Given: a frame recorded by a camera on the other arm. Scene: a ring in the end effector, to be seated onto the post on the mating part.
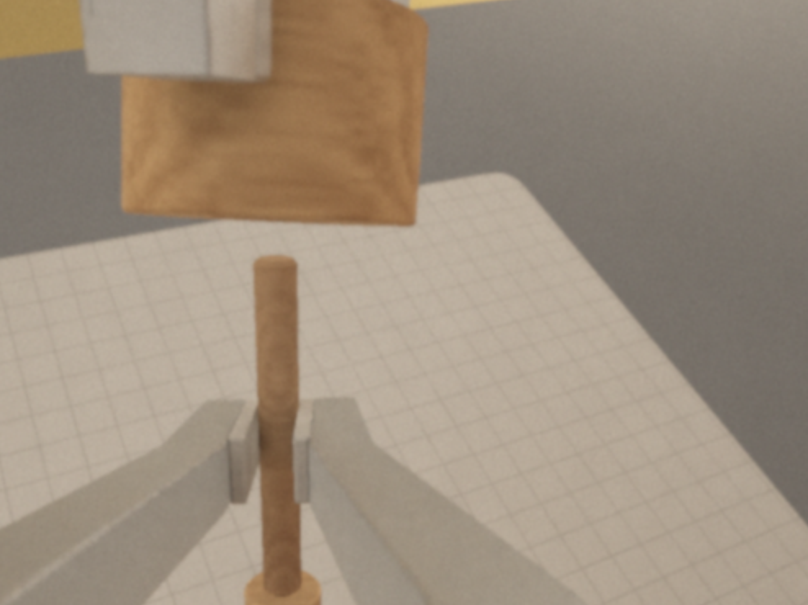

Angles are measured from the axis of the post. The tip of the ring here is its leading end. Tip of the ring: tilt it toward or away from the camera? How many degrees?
Away, 9°
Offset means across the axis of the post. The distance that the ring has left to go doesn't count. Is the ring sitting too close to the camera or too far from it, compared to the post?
Too close
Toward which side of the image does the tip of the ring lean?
Left
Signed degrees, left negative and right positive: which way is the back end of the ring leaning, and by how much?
+3°
